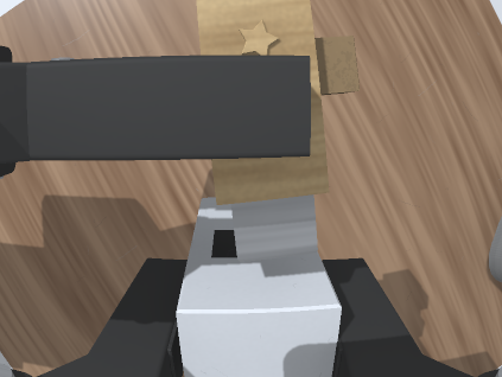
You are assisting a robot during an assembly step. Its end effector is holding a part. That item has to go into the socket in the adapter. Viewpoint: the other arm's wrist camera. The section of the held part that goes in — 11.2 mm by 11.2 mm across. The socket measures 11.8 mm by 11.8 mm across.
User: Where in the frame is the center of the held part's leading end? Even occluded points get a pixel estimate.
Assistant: (274, 245)
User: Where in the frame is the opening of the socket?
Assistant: (244, 242)
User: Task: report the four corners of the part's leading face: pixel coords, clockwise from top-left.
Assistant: (239, 238), (303, 230), (315, 252), (239, 262)
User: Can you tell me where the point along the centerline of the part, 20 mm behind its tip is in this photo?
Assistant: (261, 113)
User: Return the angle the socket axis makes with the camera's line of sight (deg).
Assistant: 63.6
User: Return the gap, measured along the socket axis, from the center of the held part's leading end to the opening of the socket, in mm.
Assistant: 5.6
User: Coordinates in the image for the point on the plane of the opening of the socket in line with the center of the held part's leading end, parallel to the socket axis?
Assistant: (274, 276)
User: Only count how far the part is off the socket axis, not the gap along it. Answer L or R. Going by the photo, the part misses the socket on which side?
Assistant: R
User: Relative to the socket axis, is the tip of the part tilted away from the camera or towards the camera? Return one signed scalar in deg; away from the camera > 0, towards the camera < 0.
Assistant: -6.9
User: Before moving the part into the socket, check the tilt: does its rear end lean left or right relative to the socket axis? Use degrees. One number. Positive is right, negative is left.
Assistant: -5.7
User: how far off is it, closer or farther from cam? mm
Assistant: closer, 12.3 mm
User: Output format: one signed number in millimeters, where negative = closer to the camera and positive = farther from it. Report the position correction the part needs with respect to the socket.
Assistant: 12.3
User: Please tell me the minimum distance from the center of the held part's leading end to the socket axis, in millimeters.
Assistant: 13.2
